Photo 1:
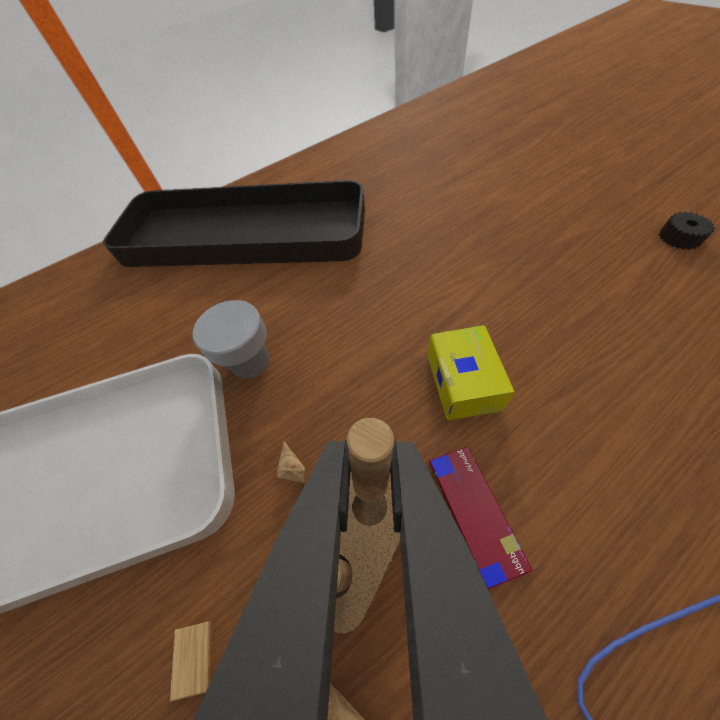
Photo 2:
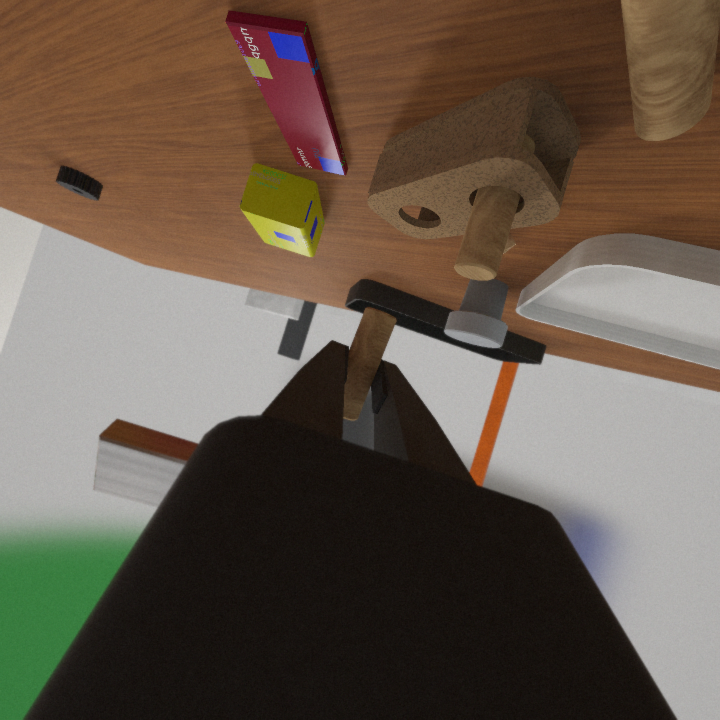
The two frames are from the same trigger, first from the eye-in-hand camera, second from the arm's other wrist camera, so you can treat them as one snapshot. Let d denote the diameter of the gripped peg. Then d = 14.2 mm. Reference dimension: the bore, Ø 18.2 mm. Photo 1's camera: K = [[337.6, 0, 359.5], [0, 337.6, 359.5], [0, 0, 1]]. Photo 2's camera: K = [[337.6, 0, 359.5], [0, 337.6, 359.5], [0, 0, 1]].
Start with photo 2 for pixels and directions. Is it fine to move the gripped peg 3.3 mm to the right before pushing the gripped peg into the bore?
No. Tilt the gripped peg's tail end 4° to the right and 3° toward the viewer, pivoting on its leading end. Then make that move, and push it straight in.
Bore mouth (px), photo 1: (369, 506)
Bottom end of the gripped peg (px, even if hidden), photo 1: (370, 484)
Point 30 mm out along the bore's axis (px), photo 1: (365, 494)
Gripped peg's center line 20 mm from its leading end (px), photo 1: (370, 467)
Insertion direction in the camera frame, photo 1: [0.09, 0.54, 0.84]
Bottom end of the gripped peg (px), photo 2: (381, 312)
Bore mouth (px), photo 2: (419, 217)
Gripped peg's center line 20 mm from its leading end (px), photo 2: (364, 357)
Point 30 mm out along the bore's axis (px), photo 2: (398, 285)
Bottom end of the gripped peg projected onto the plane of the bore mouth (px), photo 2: (411, 215)
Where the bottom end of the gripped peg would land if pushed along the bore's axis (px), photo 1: (375, 503)
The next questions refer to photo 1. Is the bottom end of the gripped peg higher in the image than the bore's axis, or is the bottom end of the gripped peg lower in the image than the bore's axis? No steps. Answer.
Higher
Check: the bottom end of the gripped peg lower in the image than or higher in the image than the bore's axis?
Higher
